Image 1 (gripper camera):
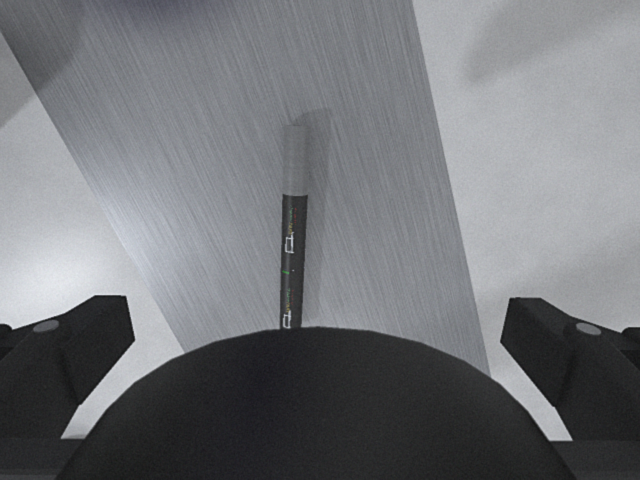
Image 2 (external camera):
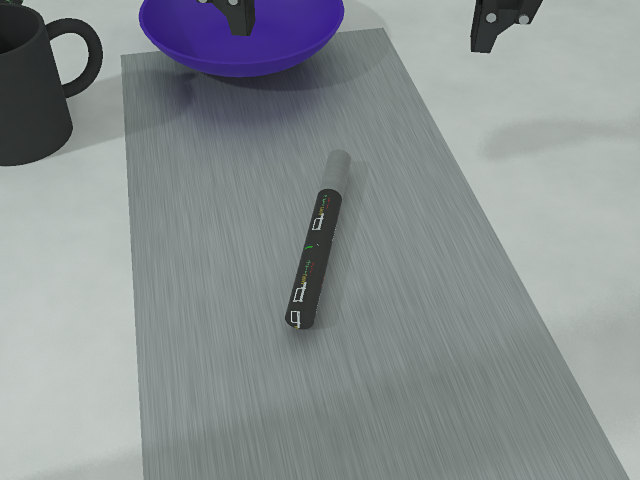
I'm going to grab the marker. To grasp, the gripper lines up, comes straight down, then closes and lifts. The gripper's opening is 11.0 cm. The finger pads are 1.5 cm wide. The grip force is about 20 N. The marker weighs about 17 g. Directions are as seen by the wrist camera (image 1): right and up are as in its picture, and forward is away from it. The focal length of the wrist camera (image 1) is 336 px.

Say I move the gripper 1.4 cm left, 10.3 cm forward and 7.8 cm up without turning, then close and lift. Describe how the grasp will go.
It's held firmly, and lifts cleanly.

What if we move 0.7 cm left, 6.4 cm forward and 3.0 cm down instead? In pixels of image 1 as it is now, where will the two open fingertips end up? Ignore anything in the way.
[191, 348] and [417, 350]

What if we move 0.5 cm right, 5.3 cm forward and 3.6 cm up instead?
[208, 210] and [451, 211]
